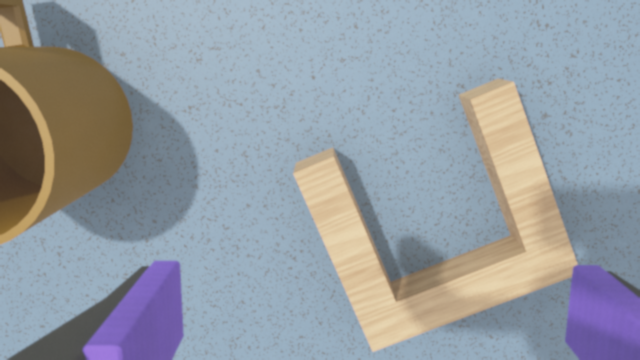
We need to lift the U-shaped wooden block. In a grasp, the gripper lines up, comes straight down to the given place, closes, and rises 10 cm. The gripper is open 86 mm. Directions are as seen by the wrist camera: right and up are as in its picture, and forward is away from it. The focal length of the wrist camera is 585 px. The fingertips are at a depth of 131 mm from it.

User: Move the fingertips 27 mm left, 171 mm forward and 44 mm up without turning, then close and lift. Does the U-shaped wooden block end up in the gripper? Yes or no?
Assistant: No
